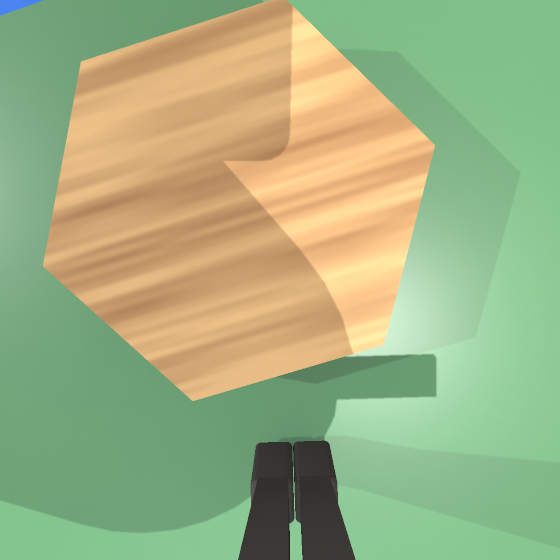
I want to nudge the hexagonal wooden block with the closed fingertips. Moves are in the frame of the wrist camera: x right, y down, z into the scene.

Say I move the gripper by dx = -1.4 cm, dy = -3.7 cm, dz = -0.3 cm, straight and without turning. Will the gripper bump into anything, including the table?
Yes

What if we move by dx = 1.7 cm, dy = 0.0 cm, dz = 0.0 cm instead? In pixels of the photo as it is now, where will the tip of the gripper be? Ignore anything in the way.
(361, 460)

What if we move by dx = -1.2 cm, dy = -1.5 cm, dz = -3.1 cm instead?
(230, 436)
